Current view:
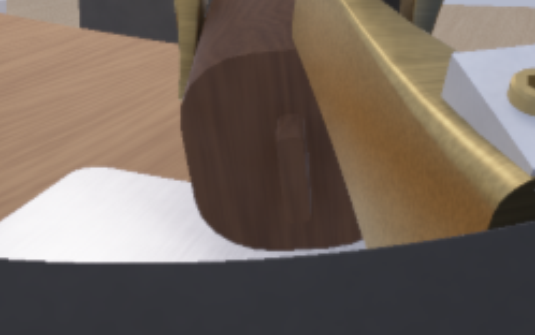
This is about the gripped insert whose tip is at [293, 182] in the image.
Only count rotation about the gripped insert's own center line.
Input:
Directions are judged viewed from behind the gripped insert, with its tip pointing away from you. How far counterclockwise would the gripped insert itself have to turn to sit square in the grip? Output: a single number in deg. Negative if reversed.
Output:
11.3
